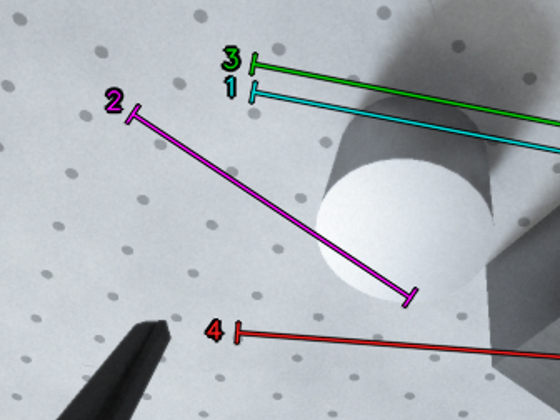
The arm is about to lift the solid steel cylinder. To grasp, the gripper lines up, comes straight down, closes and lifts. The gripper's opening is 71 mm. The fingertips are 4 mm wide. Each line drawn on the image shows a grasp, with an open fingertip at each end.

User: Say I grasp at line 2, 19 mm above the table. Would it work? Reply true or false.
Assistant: false
